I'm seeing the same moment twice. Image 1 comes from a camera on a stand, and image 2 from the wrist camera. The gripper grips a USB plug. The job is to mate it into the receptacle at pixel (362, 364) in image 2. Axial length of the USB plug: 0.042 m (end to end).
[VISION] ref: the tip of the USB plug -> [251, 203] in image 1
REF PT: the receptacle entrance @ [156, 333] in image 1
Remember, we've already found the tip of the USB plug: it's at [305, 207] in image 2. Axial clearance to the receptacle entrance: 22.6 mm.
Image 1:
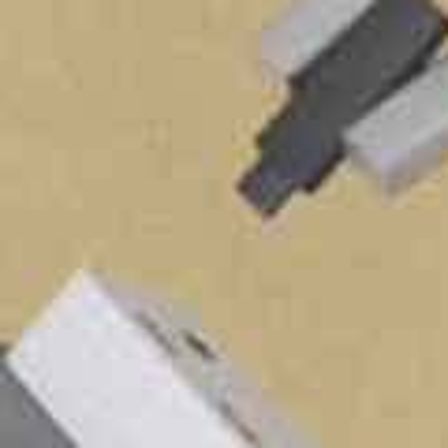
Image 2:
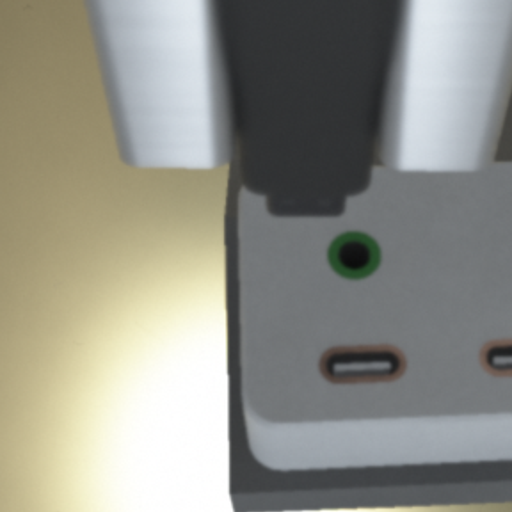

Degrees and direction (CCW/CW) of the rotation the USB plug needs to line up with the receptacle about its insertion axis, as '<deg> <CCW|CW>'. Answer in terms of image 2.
3 CCW
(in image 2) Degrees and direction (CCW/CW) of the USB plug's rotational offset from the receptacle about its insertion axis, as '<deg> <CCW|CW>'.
3 CW
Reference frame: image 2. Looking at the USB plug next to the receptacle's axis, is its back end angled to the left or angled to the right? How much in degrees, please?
0°
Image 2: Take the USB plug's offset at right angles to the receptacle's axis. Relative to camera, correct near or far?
Near
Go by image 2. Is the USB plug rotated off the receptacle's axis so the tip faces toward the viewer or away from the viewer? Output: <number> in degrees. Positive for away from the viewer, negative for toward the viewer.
0
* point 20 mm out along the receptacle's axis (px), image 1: [243, 234]
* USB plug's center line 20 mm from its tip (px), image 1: [336, 106]
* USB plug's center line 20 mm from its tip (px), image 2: [307, 96]
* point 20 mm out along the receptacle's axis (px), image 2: [373, 295]
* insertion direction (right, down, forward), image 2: [-0.01, 0.46, 0.89]
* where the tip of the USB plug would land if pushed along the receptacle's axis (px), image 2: [304, 296]
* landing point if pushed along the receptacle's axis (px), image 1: [156, 312]
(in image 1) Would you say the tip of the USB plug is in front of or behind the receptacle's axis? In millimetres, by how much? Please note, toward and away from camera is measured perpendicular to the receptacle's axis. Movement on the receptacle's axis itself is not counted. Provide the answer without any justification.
11 mm behind
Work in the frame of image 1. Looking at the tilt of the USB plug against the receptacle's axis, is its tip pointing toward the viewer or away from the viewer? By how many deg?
0°
